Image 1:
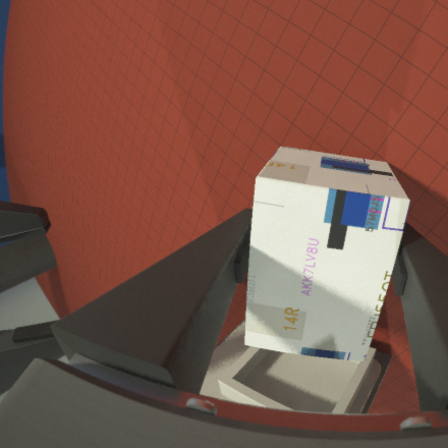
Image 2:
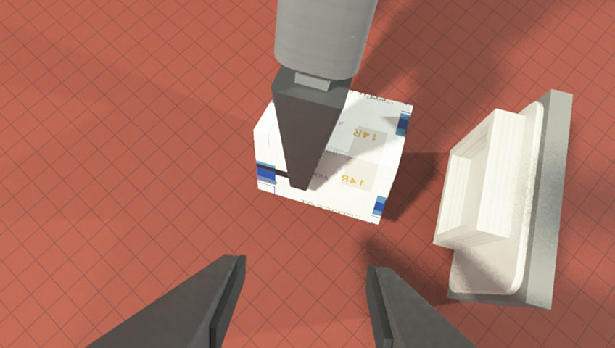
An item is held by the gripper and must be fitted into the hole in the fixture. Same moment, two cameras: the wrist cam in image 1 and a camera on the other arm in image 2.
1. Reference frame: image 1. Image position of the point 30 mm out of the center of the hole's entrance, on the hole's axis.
[303, 326]

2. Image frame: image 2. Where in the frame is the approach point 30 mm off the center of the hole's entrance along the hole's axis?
[401, 166]

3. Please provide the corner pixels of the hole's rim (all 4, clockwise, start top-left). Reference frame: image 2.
[452, 154], [489, 121], [473, 220], [437, 234]

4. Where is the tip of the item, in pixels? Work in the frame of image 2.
[395, 166]

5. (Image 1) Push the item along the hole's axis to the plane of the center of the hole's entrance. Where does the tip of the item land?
[305, 363]

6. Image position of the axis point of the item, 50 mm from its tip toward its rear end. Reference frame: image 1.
[326, 212]

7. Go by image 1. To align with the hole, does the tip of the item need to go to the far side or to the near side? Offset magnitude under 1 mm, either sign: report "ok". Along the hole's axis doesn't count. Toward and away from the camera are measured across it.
near side

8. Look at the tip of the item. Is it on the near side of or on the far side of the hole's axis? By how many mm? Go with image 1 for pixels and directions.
far side, 2 mm

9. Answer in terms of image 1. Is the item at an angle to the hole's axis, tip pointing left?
yes

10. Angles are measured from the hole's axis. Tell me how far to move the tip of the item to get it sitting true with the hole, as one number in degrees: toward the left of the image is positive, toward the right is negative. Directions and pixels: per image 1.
-5°

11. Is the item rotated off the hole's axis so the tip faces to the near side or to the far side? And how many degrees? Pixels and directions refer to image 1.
near side, 4°

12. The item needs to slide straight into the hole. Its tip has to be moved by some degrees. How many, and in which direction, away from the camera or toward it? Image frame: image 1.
4 degrees, away from the camera.

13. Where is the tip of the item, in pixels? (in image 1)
[308, 318]

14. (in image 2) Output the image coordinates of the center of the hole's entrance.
[461, 182]

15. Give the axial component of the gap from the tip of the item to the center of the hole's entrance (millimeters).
32 mm

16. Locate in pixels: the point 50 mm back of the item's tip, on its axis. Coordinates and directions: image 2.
[301, 140]

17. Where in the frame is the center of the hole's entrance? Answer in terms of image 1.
[301, 367]

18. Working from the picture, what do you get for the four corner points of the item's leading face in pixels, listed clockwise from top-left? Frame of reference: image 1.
[265, 281], [357, 295], [363, 362], [244, 345]

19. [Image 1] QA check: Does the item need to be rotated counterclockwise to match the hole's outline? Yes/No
No

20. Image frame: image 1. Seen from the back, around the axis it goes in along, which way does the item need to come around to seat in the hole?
Clockwise

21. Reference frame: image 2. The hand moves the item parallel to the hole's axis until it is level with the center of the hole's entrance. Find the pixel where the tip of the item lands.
[459, 183]

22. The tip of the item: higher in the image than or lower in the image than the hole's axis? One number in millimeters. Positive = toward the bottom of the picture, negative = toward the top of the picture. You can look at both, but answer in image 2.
0
